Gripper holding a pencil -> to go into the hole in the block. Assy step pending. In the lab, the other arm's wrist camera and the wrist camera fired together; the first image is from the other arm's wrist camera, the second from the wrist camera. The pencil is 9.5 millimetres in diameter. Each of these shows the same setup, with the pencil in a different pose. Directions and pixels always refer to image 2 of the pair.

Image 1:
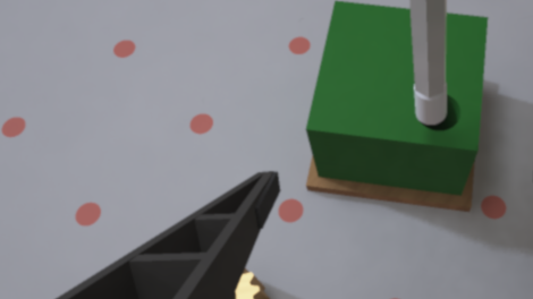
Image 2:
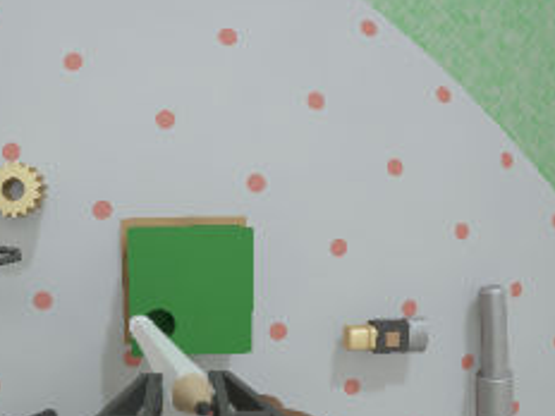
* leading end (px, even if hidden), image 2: (139, 325)

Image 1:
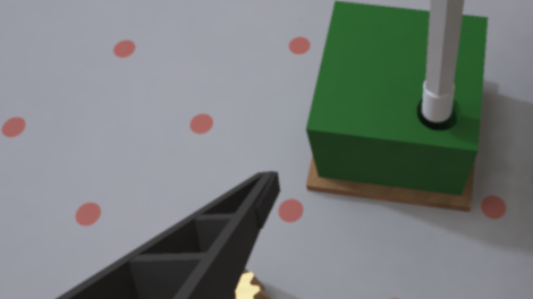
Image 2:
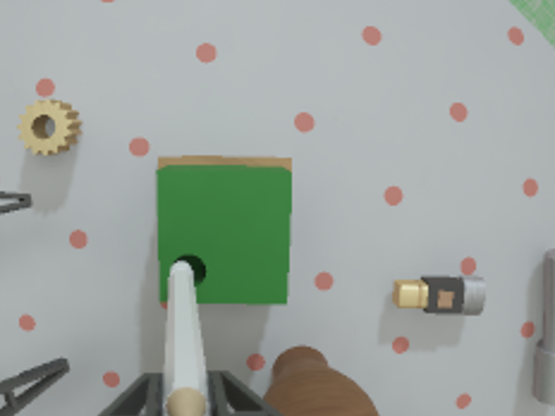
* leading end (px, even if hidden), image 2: (180, 272)
